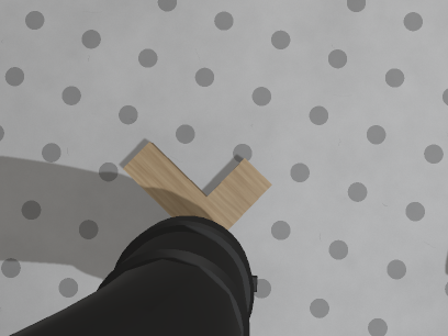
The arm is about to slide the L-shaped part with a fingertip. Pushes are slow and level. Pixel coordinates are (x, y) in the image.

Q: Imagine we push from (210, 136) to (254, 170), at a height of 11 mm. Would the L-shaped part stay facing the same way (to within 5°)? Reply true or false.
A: false
